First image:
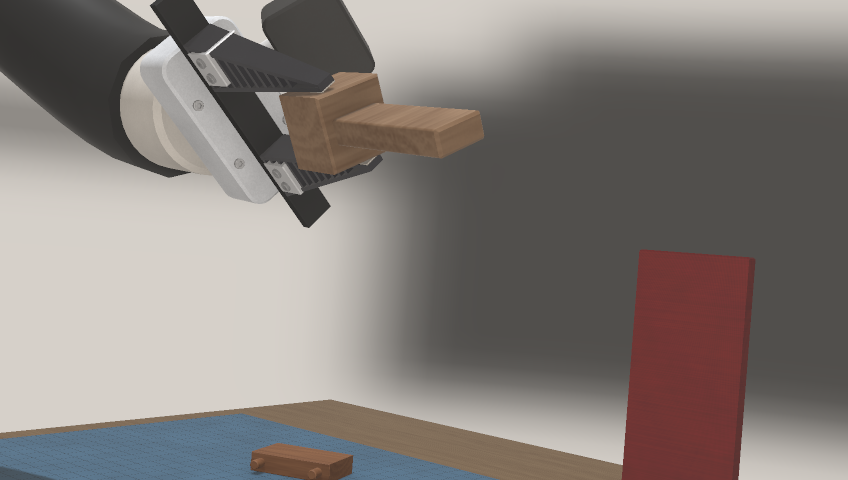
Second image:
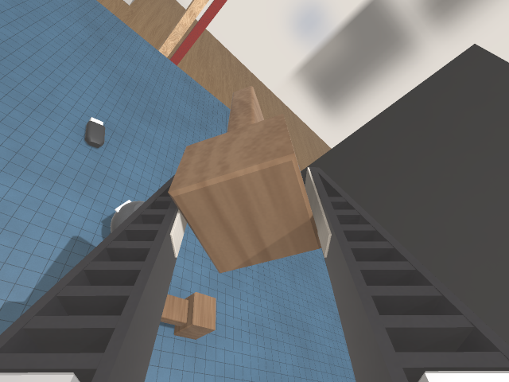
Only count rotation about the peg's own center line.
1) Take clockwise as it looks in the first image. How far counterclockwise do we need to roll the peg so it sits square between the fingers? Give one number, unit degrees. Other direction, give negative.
20
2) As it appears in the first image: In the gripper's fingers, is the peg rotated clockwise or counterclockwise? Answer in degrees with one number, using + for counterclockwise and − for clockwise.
-20
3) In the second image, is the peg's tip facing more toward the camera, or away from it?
away
